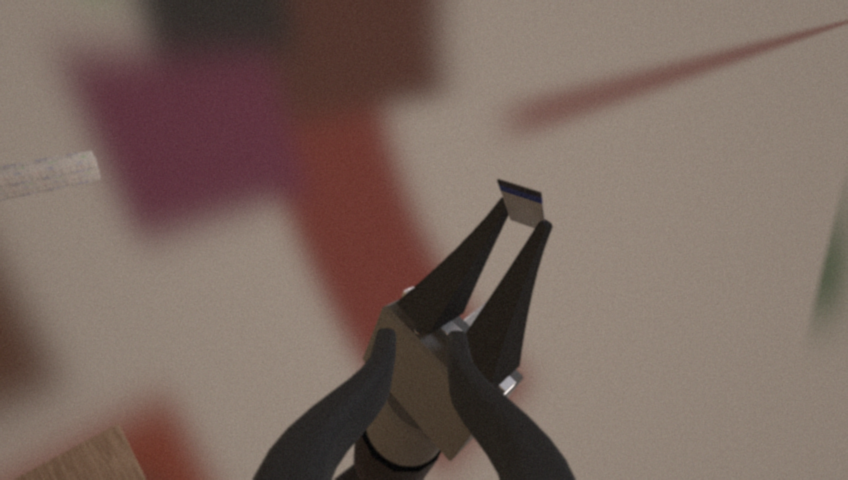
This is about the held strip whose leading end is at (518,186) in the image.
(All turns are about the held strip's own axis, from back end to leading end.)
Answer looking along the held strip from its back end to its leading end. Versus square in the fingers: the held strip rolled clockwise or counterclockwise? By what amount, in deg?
Clockwise, 16 degrees
